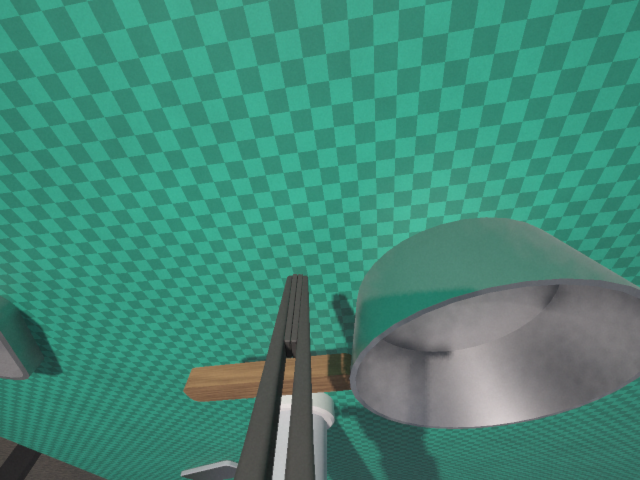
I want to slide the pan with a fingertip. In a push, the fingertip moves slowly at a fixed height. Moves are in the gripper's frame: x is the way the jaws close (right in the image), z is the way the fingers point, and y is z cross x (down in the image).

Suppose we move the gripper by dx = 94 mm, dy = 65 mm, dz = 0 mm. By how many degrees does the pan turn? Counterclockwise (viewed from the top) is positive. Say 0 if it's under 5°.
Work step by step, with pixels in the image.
The push goes from (298, 282) to (458, 359).
In the image, it goes mostly right.
The center of mass is at (455, 322). Projected to the push's height, it's at (473, 363).
The push's line passes through the center of mass.
Pushing right, through the center of mass, slides it with almost no turn.
Answer: 0
